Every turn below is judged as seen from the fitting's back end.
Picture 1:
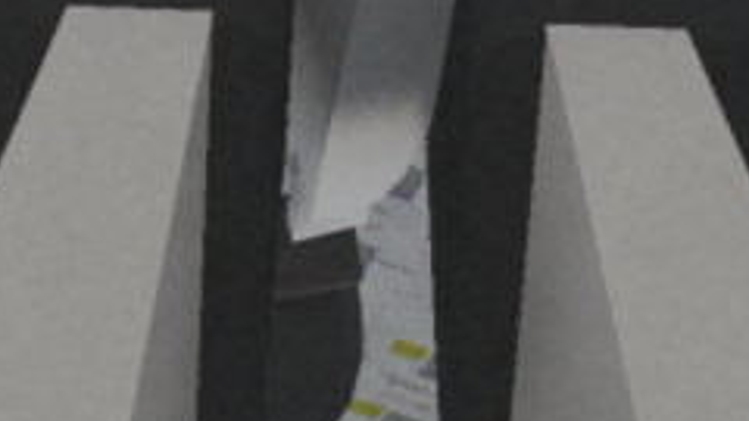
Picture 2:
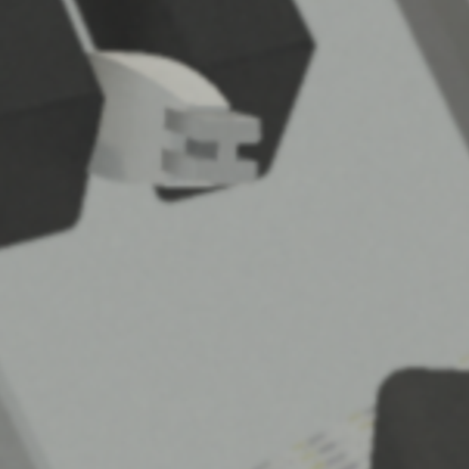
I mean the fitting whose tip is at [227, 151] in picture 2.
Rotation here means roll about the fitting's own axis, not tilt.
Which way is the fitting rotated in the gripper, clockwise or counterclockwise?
counterclockwise
